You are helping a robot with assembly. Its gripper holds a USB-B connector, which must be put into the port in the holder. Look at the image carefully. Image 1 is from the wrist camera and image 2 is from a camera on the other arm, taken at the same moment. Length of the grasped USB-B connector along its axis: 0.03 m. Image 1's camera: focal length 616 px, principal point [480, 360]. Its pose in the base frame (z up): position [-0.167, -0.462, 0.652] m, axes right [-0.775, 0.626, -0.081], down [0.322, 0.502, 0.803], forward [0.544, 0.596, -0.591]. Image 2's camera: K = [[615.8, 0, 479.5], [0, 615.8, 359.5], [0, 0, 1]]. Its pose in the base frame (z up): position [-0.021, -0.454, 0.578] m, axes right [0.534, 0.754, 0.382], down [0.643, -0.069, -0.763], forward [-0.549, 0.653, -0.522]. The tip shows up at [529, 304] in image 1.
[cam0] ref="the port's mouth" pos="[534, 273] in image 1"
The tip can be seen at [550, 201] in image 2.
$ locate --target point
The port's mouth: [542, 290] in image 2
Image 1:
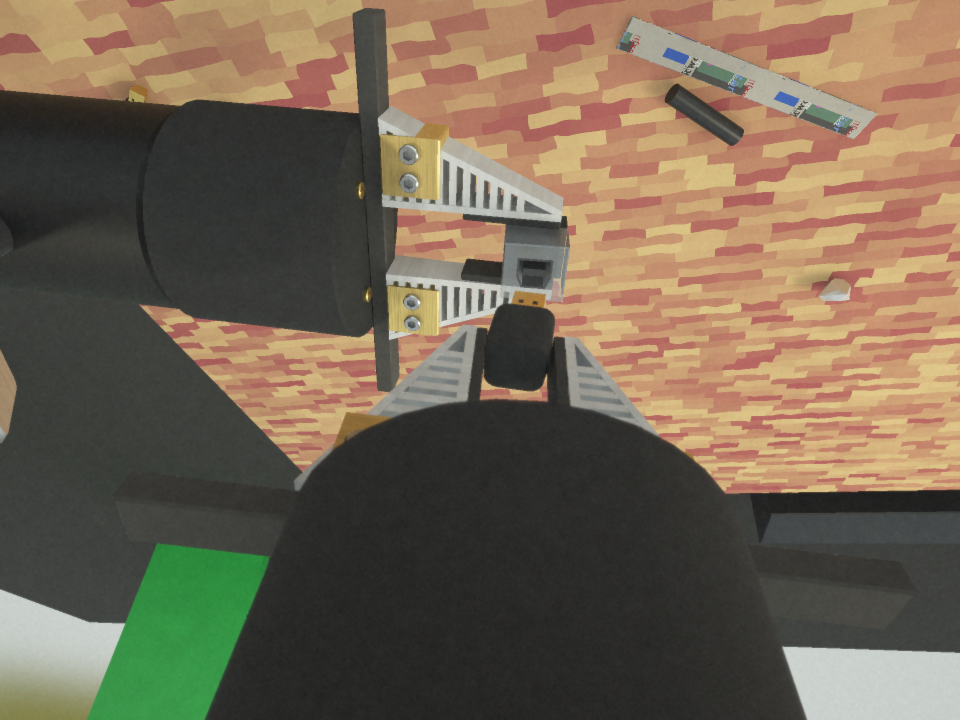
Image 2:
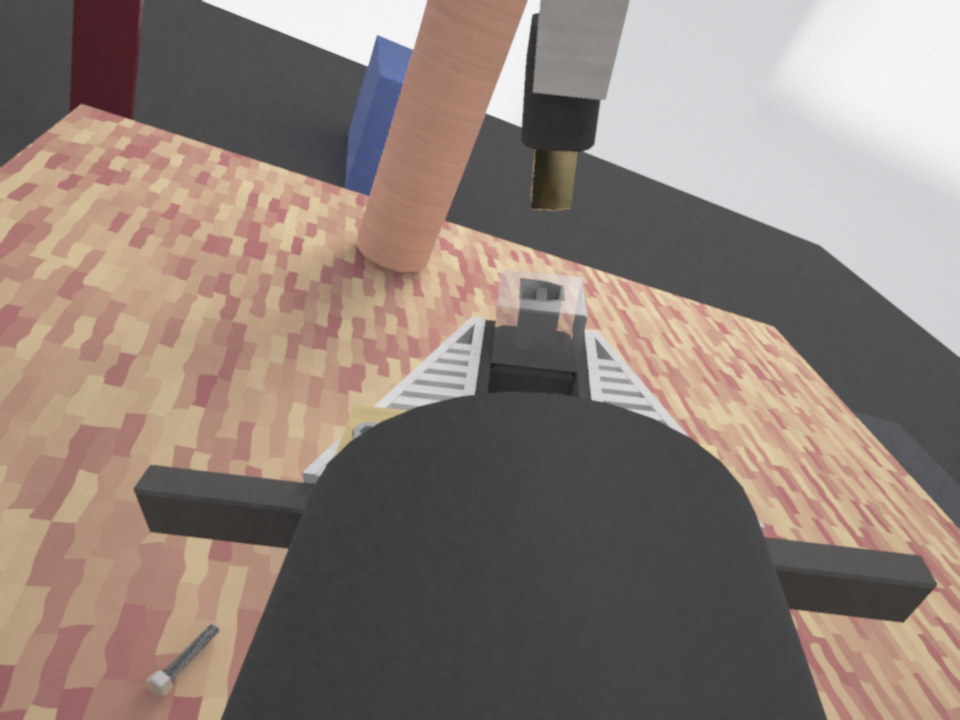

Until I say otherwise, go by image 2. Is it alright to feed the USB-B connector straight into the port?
No. Tilt the USB-B connector's rear end 2.6 degrees to the right and 6.4 degrees further from the camera, pivoting on its tip. Move the USB-B connector 1.0 mm to the right and 1.4 mm further from the camera. Then push it straight in.
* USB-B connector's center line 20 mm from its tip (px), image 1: [519, 344]
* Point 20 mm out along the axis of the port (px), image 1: [534, 310]
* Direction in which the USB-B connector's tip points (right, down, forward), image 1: [0.18, -0.53, 0.83]
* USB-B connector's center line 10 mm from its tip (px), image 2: [555, 148]
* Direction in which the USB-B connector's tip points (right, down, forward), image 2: [-0.02, 0.78, 0.63]
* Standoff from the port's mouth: 19.0 mm
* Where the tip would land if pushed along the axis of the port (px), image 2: [537, 293]
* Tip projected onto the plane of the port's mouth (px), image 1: [529, 270]

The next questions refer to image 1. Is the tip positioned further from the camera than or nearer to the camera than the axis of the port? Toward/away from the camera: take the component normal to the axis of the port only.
Nearer

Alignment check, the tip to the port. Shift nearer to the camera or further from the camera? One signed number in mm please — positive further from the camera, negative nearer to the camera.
1.2
